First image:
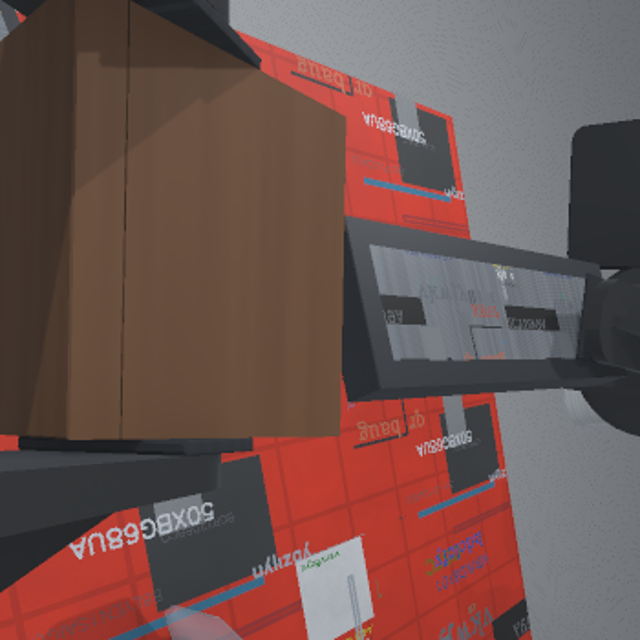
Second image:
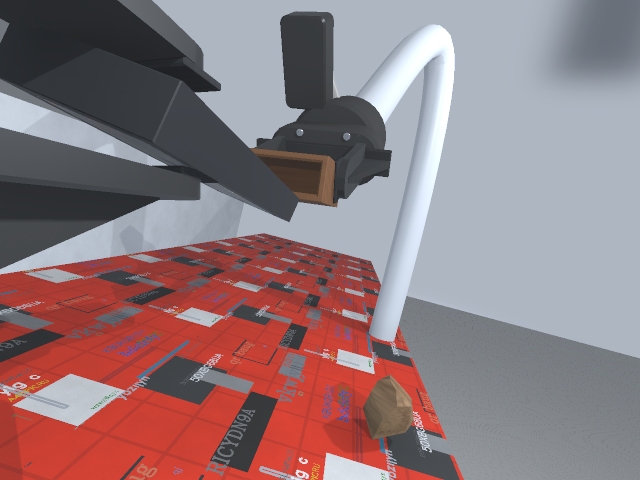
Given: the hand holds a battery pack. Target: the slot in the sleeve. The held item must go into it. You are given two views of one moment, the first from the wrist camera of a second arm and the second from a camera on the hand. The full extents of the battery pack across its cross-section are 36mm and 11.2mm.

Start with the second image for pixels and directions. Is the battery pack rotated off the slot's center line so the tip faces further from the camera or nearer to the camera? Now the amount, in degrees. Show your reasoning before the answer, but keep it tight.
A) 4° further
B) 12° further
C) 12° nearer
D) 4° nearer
If it were straight, the battery pack would be seen about 25° from end-on
It's seen about 21° from end-on
Its back end leans 25 - 21 = 4° nearer to the camera, so its tip points further from the camera
Answer: A
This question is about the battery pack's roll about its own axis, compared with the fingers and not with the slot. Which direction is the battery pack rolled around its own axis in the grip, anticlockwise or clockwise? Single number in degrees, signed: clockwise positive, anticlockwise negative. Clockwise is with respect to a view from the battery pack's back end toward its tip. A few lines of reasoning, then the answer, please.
Across its tip, its midline runs from [253, 206] to [263, 183]
Square in the fingers, that would run from [257, 207] to [259, 182]
So it's rolled about 21° clockwise
Answer: 21
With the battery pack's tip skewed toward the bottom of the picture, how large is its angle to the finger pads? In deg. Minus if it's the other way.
7
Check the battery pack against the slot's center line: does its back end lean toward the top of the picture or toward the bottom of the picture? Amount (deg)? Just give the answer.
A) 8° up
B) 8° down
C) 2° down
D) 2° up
A
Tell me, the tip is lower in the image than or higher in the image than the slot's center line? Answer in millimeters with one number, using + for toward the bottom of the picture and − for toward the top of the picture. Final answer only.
12.8
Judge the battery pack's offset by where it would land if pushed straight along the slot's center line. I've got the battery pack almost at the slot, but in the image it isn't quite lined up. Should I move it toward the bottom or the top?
top
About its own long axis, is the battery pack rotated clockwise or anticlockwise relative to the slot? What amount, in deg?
Clockwise, 14°
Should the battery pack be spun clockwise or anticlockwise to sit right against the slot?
anticlockwise
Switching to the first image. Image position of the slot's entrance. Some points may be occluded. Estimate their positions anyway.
[294, 285]
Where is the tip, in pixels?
[345, 310]
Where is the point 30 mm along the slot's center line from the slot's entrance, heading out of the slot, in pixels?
[413, 312]
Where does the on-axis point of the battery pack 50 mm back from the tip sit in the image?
[501, 319]
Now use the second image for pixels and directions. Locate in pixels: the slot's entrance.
[280, 173]
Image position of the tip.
[258, 195]
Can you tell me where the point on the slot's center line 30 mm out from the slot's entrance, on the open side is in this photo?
[255, 163]
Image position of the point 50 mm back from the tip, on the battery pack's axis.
[207, 161]
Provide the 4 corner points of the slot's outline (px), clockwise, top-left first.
[246, 154], [320, 162], [316, 194], [242, 184]
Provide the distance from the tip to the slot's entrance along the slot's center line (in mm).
24.0 mm
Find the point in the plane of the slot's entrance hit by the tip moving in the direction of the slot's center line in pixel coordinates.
[278, 199]
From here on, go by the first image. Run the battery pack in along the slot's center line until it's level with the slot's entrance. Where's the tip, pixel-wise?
[245, 289]
